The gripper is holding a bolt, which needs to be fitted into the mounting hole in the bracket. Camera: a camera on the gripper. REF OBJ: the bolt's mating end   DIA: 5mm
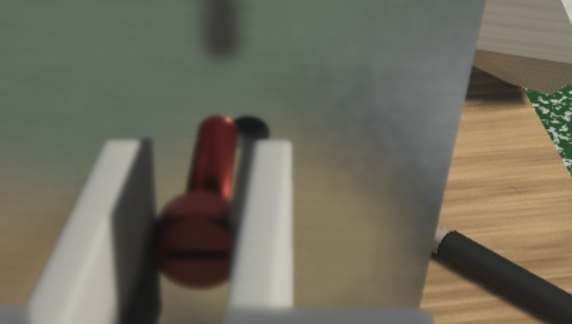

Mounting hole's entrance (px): (247, 132)
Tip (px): (218, 132)
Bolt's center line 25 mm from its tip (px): (198, 246)
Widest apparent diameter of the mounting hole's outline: 44 px
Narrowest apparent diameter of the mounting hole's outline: 34 px
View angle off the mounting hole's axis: 40°
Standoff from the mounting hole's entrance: 8.5 mm
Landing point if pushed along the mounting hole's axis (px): (220, 88)
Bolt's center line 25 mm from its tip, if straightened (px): (210, 284)
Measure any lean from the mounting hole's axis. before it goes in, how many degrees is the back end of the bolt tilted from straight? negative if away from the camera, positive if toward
+12°
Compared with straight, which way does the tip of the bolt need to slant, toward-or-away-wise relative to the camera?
Toward the camera
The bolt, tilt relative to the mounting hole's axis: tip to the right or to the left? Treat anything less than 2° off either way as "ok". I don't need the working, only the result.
Right
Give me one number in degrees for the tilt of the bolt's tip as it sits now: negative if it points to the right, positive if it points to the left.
-3°
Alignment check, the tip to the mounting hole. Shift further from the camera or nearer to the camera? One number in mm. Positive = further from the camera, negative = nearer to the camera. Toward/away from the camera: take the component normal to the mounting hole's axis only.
6.9
